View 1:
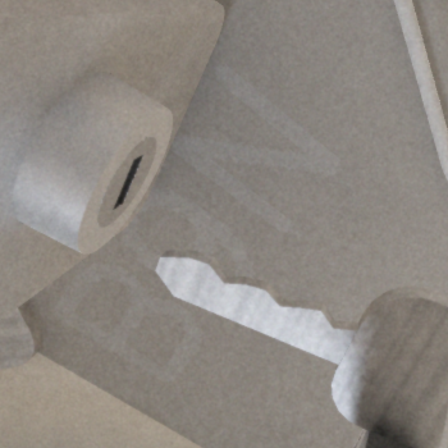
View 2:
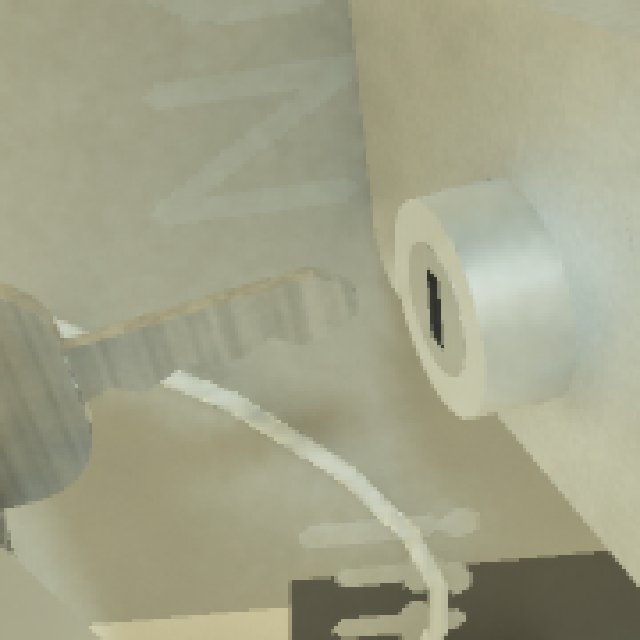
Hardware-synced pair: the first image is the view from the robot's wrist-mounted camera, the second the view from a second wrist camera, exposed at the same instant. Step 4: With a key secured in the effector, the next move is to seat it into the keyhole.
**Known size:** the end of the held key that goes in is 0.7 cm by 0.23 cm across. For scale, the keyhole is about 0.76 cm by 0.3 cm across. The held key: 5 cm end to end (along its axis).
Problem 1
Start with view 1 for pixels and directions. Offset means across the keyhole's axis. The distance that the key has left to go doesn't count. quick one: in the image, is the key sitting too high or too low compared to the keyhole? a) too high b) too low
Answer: b
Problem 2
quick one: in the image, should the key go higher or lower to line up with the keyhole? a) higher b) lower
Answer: a
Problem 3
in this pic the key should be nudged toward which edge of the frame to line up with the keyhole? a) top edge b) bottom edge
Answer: a
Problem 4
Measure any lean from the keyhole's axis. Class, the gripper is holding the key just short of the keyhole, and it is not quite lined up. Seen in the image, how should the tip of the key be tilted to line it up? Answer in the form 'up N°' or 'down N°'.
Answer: up 5°
